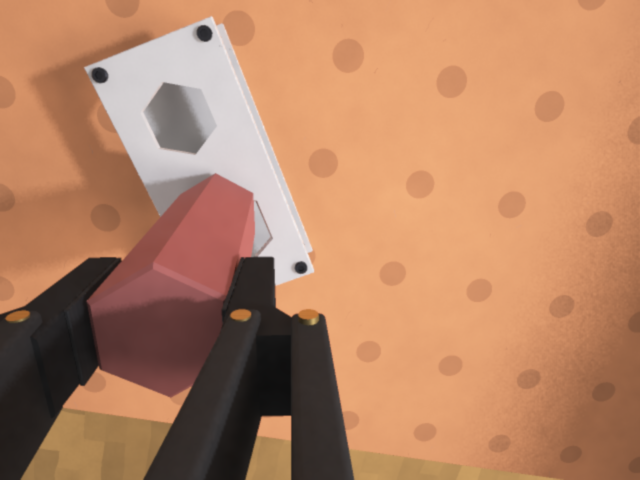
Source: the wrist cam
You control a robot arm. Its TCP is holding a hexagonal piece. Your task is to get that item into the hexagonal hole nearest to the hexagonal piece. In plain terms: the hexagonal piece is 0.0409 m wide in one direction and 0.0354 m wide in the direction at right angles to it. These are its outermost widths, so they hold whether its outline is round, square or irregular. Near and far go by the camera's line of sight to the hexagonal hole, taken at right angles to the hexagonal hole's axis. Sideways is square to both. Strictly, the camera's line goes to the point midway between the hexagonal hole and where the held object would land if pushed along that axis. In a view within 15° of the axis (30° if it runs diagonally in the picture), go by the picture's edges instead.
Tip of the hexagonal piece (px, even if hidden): (218, 212)
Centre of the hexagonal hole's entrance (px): (230, 232)
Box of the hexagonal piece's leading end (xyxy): [184, 177, 252, 246]
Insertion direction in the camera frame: [-0.05, -0.34, 0.94]
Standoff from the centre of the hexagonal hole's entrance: 2.2 mm
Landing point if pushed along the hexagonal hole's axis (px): (219, 211)
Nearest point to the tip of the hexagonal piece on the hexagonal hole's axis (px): (230, 233)
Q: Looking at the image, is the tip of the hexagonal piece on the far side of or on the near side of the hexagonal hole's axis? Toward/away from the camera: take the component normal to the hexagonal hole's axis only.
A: Near side
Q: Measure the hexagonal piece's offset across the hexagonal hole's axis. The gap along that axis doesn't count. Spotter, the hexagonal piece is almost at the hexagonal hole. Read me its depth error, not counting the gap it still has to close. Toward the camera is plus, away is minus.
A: +7.5 mm
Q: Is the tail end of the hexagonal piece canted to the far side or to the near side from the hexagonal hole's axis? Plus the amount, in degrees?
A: 1.4 degrees to the near side
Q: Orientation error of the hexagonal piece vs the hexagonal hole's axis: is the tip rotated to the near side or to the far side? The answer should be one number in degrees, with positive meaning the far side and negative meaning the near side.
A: +1.4
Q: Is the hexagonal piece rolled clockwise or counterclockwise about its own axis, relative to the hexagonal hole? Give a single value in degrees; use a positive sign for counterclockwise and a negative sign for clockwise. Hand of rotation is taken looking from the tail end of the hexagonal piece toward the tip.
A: -20.0
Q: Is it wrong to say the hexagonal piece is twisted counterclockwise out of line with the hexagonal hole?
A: Yes
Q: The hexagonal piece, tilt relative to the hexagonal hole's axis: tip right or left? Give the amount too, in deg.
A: 1.3 degrees left
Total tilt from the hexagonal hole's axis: 1.9 degrees
